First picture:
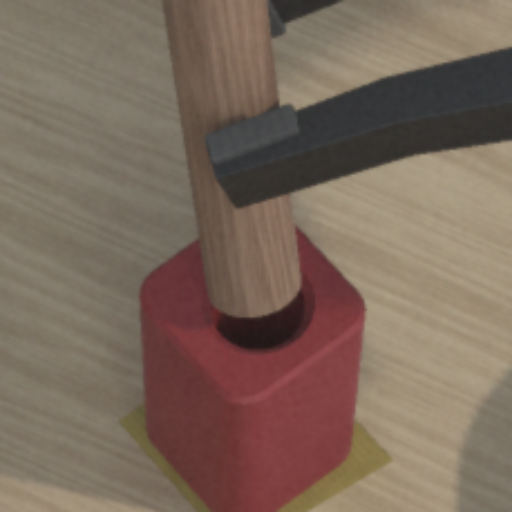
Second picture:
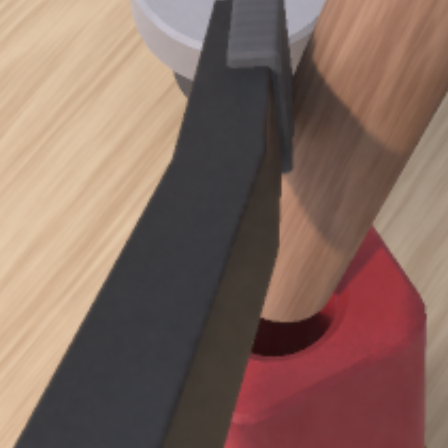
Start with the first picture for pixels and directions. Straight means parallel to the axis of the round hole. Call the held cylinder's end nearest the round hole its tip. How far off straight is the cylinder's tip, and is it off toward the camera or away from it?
20°, toward the camera
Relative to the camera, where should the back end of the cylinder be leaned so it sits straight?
Toward the camera
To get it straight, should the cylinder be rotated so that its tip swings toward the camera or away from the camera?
Away from the camera
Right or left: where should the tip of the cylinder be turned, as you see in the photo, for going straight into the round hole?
left
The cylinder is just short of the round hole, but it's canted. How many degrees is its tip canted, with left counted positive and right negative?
-7°
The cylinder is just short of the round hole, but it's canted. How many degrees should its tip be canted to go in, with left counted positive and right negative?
+7°
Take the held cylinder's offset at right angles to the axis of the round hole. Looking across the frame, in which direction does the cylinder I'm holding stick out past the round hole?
To the left.
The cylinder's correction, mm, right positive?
1 mm
